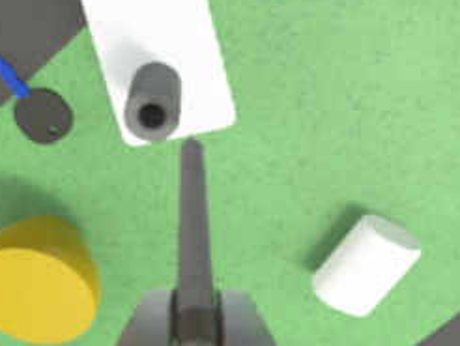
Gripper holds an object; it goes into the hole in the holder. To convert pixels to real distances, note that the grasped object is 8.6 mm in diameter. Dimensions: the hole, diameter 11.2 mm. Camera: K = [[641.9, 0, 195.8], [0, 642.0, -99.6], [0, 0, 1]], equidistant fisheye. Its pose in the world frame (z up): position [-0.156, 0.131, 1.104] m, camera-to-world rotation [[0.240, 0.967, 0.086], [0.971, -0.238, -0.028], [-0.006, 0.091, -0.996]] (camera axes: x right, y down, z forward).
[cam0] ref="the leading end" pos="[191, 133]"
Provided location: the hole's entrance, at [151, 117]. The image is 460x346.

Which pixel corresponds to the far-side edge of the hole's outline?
[150, 129]
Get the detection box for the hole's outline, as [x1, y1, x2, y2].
[137, 104, 165, 129]
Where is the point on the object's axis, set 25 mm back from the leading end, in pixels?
[191, 157]
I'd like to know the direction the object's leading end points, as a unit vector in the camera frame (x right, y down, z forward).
[-0.02, 0.01, 1.00]
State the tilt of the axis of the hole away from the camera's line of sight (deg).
25
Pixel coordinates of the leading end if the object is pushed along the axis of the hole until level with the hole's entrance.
[191, 131]
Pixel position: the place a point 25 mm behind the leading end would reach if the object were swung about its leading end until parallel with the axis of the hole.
[190, 163]
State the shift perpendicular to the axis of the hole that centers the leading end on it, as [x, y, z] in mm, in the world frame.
[-9.5, -13.6, 0.0]
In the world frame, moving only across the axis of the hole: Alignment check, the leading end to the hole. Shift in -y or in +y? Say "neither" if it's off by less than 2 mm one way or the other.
-y
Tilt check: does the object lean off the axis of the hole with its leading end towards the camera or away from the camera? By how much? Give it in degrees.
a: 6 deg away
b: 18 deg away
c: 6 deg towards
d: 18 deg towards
a
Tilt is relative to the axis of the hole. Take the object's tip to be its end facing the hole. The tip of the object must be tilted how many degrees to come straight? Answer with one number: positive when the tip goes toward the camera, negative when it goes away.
+6°
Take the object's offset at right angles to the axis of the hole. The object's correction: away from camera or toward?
Toward the camera.
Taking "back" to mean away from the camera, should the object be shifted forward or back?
forward
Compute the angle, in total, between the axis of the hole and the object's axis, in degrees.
6
